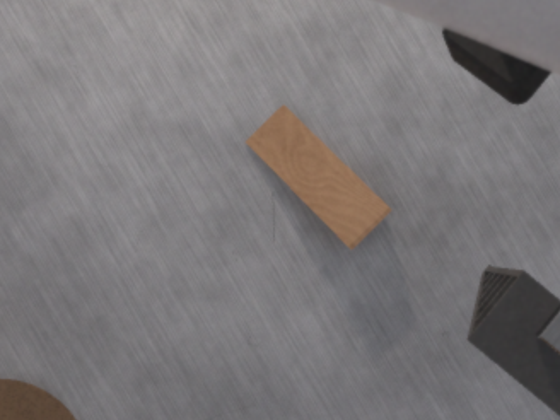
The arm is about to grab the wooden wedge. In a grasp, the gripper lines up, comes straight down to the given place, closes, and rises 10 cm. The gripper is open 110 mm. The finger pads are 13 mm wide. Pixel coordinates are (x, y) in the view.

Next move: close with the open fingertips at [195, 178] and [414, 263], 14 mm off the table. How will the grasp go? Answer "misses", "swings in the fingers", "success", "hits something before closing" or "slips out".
slips out
